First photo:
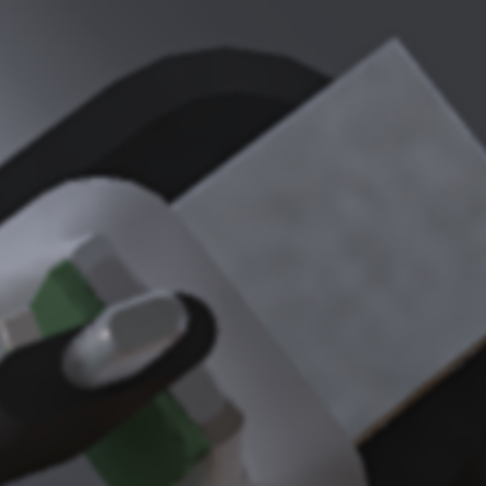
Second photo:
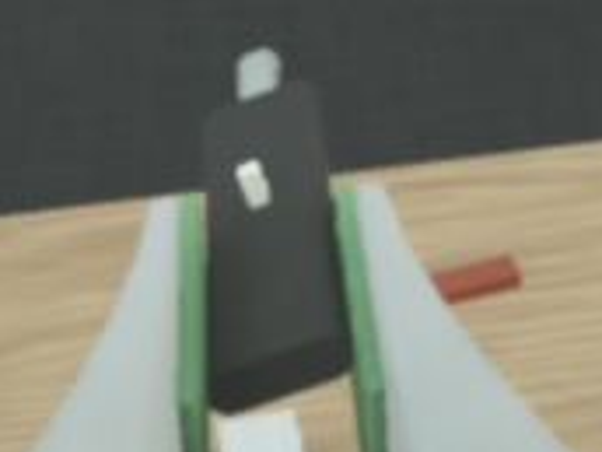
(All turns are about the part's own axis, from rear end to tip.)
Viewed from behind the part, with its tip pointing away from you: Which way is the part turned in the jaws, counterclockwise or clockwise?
counterclockwise
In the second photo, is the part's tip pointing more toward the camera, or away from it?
away
